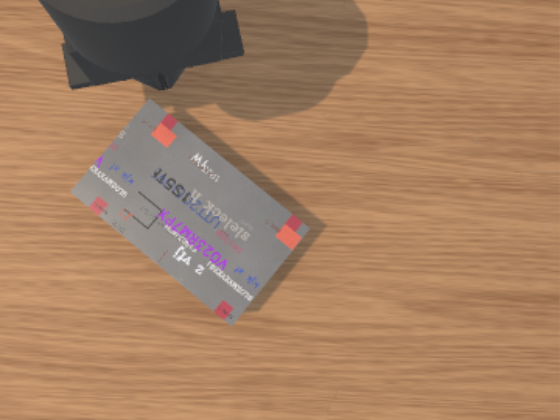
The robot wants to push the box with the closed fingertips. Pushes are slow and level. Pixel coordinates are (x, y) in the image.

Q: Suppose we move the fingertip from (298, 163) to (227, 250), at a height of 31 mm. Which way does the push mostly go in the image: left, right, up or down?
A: down

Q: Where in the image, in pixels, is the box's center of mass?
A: (191, 212)

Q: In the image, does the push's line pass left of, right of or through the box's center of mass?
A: Right of it

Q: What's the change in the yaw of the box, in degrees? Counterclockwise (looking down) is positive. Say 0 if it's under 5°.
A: -30
